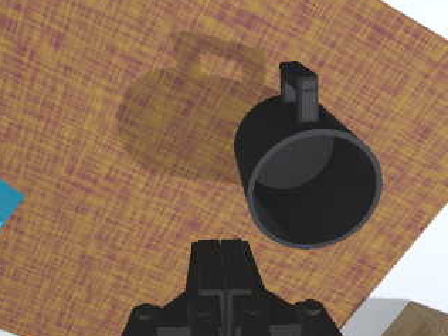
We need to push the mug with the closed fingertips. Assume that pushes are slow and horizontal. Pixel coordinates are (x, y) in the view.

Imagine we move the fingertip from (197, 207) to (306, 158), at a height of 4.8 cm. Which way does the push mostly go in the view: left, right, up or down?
right

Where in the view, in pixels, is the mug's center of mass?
(295, 154)

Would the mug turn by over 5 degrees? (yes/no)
no
